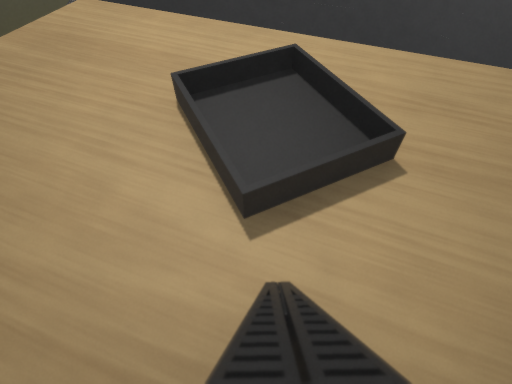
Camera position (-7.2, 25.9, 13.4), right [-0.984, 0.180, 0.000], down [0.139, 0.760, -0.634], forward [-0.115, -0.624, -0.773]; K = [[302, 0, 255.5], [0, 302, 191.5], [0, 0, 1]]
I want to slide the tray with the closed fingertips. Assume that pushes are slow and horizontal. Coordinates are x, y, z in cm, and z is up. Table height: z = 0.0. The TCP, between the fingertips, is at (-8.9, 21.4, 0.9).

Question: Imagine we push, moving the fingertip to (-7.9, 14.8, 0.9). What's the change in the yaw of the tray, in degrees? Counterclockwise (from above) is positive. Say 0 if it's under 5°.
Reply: -9

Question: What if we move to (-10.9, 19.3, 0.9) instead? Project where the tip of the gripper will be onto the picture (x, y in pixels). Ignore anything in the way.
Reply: (309, 243)

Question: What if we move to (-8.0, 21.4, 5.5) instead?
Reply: (256, 240)
